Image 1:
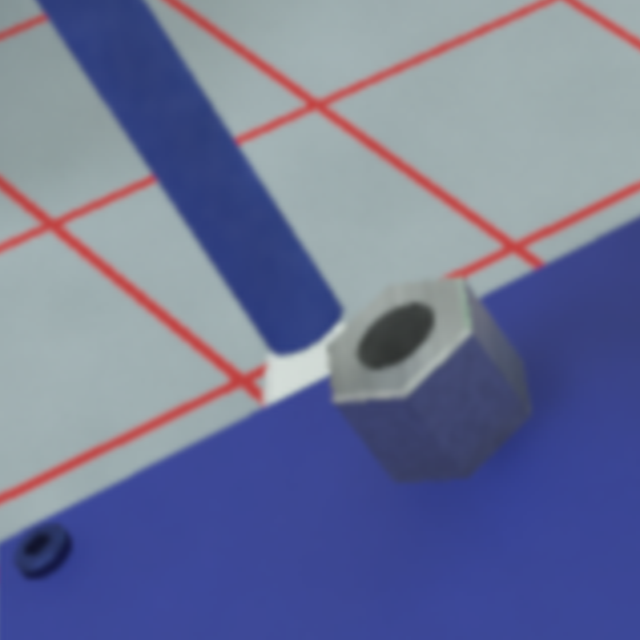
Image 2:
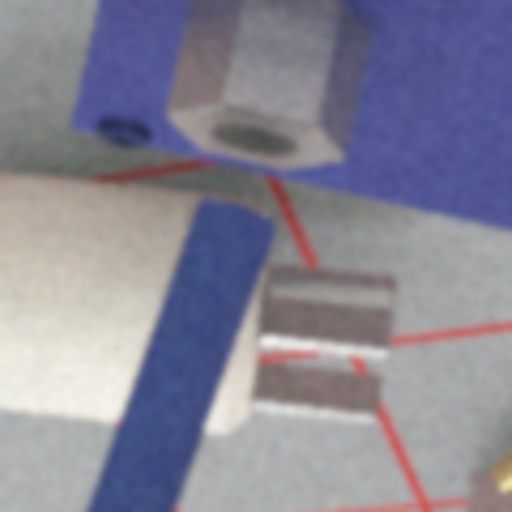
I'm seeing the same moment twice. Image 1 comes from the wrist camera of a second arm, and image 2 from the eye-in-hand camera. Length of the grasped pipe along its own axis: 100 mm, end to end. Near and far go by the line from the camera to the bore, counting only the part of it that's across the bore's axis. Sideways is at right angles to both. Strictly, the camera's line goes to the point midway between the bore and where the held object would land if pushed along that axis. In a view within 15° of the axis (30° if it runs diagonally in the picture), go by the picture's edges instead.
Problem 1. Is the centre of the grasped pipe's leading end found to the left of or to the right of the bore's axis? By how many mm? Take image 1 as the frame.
5.5 mm left
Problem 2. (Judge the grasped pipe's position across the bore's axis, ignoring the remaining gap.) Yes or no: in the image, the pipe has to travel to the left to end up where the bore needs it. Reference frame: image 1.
No
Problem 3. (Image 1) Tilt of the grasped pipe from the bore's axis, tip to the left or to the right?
Left
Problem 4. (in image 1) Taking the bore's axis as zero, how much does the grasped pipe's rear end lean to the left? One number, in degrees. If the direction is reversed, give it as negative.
-3
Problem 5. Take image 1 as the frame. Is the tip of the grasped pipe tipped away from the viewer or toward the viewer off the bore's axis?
Toward
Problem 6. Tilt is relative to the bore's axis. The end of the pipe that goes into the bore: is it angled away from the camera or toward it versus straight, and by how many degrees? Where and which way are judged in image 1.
Toward the camera, 7°
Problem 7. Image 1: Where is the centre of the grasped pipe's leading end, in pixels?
(306, 328)
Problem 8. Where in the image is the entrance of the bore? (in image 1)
(395, 336)
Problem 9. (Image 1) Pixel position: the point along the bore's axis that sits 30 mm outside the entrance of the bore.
(203, 74)
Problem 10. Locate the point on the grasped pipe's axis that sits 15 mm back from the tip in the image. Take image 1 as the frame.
(213, 186)
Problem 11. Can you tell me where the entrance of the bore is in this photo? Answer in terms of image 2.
(255, 140)
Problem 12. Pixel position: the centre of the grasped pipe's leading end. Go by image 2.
(237, 216)
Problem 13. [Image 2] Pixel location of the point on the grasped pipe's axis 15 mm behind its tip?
(178, 380)
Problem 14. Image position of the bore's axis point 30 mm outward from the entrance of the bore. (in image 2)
(176, 494)
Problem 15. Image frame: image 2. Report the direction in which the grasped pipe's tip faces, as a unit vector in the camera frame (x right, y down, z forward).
[0.34, -0.93, 0.10]
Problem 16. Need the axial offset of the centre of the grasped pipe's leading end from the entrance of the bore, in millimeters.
5.1
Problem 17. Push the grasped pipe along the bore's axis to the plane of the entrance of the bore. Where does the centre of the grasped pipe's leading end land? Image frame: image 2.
(250, 159)
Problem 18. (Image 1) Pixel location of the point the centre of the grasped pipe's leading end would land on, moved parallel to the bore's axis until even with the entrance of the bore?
(337, 369)
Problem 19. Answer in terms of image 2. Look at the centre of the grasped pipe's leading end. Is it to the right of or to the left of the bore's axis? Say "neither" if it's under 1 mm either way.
neither
